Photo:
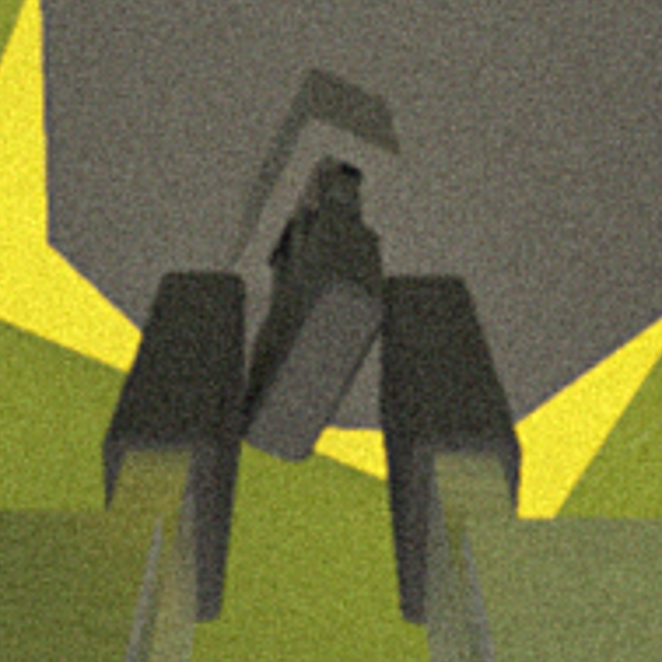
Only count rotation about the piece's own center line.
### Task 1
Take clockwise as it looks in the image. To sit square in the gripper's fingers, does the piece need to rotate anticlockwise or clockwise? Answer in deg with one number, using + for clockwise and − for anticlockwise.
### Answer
-25
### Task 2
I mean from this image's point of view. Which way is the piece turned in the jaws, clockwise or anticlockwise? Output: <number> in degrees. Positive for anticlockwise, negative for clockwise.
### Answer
-25
